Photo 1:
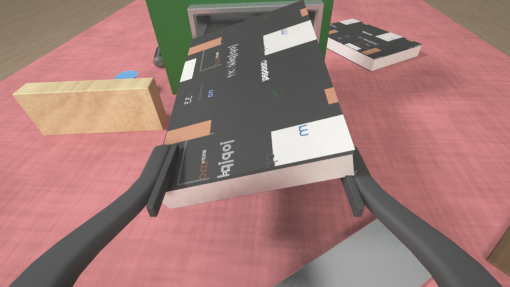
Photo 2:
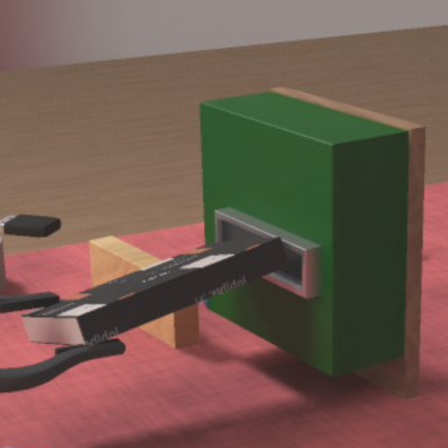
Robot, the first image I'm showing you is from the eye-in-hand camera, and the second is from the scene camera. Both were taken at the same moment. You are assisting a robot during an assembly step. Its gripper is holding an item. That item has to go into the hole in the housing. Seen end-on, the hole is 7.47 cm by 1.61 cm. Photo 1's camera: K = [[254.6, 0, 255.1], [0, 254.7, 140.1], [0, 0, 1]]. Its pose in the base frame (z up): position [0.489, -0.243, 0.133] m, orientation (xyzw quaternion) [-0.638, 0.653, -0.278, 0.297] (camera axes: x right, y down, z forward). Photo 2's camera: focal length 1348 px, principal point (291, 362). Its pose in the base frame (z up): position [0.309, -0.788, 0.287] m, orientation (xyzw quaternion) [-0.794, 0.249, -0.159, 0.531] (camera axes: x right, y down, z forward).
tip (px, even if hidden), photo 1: (248, 31)
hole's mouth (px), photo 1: (256, 27)
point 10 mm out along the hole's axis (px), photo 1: (256, 33)
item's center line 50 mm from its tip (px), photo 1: (248, 79)
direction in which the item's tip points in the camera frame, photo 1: [-0.02, -0.77, 0.64]
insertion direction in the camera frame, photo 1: [-0.01, -0.67, 0.74]
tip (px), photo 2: (249, 253)
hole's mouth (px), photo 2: (258, 252)
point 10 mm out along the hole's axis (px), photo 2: (241, 256)
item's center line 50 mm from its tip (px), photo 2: (164, 286)
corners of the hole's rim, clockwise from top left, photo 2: (218, 220), (300, 256), (300, 288), (219, 249)
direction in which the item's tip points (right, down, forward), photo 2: [0.81, -0.36, 0.46]
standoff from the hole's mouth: 2.2 mm
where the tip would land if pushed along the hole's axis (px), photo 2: (253, 252)
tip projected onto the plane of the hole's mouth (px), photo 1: (248, 29)
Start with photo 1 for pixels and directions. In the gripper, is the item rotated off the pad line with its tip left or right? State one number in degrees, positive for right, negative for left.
-1.3
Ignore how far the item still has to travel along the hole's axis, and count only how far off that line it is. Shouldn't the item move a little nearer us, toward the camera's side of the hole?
Yes
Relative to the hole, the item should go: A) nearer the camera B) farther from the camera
A
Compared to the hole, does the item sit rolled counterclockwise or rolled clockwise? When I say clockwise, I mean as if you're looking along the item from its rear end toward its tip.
counterclockwise
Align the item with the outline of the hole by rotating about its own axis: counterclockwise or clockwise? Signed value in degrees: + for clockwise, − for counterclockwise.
17.0
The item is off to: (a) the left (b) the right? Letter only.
a
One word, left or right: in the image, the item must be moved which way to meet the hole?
right
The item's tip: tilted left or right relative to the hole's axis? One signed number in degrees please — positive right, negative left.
-1.0
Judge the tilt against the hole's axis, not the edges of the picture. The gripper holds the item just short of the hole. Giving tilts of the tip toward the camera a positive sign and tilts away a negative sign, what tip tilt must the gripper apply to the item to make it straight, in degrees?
-8.2°
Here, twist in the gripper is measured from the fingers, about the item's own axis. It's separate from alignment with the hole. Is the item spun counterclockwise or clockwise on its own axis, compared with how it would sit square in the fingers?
counterclockwise
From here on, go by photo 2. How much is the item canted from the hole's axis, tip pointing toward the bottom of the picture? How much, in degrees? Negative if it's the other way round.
-7.9
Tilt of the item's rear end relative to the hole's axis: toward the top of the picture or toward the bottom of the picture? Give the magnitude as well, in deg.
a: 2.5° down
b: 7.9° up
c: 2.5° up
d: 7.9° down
d
